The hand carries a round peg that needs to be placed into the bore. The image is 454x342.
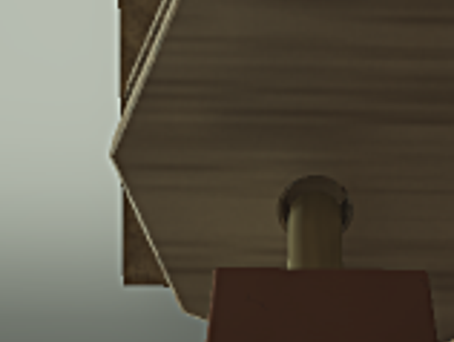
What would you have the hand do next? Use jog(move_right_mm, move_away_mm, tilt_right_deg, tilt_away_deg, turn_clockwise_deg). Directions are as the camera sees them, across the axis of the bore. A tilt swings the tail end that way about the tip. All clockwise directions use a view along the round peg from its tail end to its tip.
jog(0.0, -0.4, 0, 0, 0)
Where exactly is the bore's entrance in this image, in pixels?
x=315, y=210
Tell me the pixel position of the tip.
x=315, y=214
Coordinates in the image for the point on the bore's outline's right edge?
x=348, y=210
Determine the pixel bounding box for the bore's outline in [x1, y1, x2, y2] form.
[281, 179, 348, 240]
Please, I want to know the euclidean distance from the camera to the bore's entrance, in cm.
20.0 cm
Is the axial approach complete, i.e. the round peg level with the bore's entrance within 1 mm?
yes
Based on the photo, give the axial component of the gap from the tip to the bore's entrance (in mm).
0.2 mm
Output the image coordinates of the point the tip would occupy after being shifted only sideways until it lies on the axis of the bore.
x=315, y=210
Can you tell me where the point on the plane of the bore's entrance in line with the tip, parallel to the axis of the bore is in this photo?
x=315, y=214
